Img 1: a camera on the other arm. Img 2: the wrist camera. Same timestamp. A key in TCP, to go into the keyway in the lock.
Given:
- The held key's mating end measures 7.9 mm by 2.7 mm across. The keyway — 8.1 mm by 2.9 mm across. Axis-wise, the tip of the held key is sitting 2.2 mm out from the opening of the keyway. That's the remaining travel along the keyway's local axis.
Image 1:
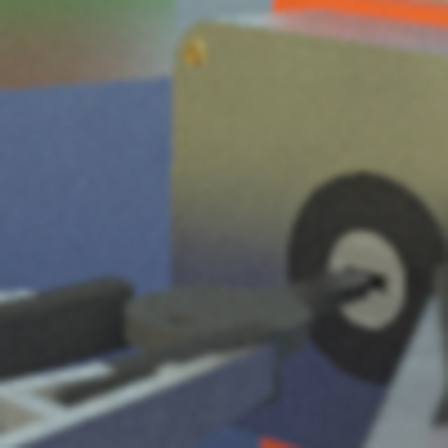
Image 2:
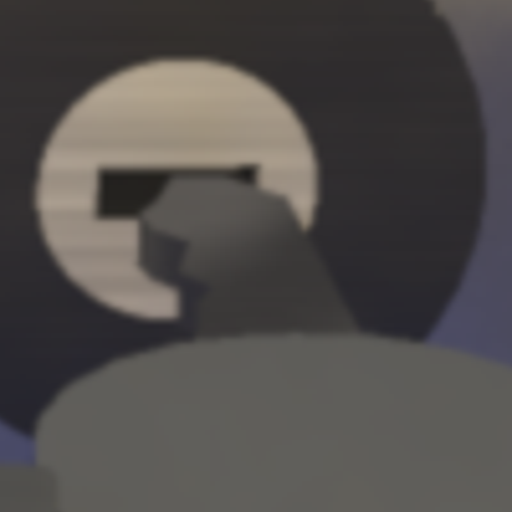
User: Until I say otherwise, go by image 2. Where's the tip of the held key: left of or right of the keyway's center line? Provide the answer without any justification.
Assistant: right
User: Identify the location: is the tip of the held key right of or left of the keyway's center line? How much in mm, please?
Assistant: right, 1 mm
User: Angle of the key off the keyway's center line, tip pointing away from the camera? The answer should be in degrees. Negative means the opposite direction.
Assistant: 0
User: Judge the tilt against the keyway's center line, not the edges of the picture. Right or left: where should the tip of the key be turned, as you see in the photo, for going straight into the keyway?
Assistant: right
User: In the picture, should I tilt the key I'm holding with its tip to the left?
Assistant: No
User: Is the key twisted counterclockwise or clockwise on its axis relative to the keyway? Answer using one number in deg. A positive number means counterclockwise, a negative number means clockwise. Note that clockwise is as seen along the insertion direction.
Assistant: 0
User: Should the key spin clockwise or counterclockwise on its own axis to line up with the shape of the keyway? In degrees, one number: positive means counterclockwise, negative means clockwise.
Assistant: 0
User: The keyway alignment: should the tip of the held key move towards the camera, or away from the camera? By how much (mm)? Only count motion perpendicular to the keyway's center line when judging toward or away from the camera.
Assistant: 0 mm
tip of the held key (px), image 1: (360, 280)
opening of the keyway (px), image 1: (366, 279)
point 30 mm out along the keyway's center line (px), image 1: (220, 320)
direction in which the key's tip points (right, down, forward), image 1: [0.60, -0.17, 0.78]
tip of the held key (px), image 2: (195, 201)
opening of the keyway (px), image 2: (177, 192)
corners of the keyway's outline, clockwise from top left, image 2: (96, 165), (259, 164), (256, 218), (95, 219)
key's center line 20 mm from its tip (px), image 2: (272, 373)
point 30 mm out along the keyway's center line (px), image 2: (241, 476)
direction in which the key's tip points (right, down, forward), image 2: [-0.11, -0.45, 0.89]
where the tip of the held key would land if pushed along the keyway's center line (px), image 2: (191, 184)
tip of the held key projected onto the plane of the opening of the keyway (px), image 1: (370, 277)
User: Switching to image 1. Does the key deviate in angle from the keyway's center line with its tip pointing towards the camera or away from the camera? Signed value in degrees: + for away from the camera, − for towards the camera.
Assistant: 4
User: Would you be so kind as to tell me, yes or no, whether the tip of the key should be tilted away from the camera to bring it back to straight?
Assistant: No
